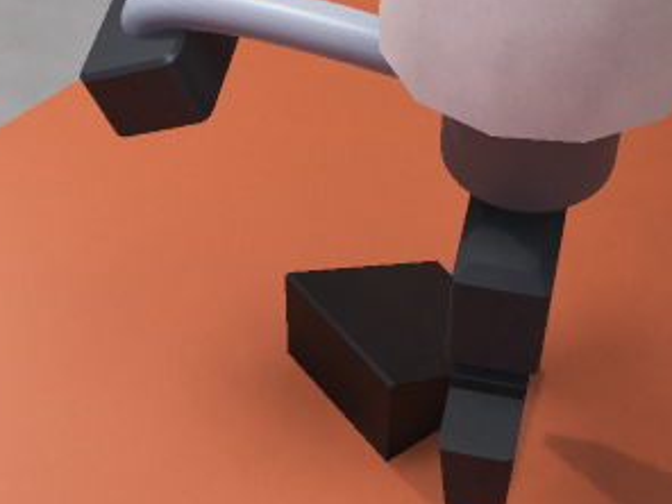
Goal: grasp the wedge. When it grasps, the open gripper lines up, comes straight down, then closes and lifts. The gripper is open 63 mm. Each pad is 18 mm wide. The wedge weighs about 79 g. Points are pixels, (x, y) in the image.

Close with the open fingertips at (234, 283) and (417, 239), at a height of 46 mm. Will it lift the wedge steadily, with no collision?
No.
